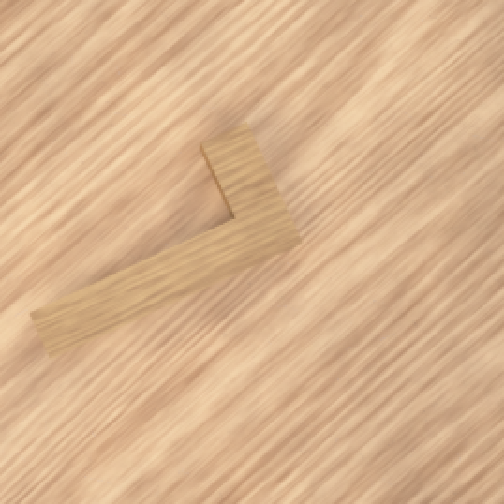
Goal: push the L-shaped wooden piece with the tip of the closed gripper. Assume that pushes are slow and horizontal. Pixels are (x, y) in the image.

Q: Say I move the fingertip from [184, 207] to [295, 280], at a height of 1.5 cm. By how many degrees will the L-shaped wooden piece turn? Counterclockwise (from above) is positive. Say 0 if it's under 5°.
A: -33
